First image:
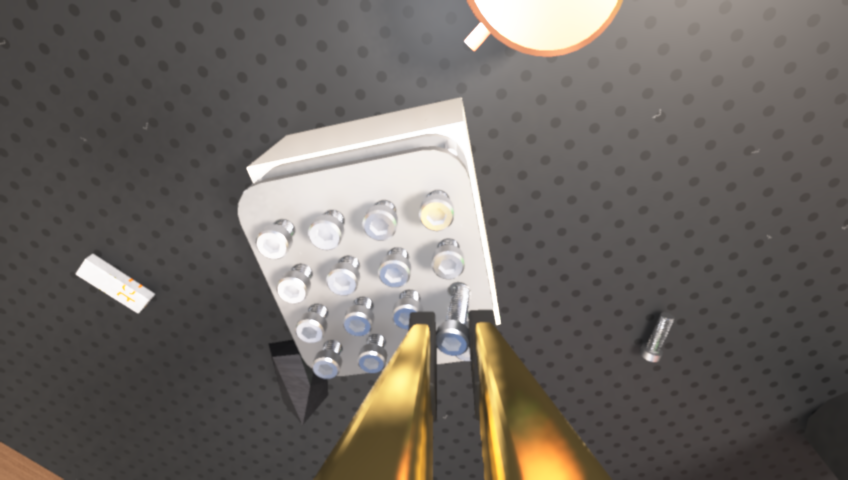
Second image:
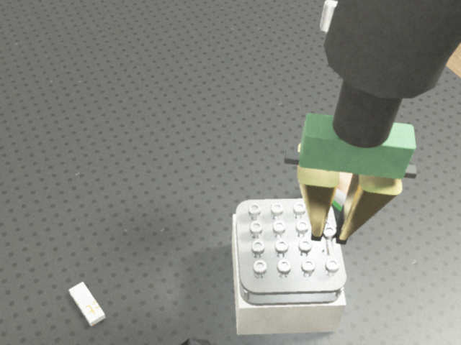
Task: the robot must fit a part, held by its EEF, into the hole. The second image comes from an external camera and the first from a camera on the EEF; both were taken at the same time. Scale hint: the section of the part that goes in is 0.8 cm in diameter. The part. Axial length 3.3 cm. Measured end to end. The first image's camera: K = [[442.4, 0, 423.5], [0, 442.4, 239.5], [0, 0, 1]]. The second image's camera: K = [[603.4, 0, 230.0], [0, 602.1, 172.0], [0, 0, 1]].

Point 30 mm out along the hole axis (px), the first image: (459, 338)
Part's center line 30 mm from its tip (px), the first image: (452, 339)
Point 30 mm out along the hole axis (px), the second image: (331, 232)
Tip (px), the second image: (328, 251)
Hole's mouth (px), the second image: (326, 252)
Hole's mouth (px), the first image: (458, 290)

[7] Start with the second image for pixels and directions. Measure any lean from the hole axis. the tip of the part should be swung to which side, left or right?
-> left
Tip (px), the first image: (461, 291)
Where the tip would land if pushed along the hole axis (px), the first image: (461, 290)
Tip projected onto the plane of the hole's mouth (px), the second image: (328, 252)
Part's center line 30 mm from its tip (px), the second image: (329, 232)

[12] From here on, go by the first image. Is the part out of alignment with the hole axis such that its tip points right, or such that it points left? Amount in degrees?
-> Right, 8°

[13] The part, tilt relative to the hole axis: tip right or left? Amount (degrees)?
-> Right, 8°
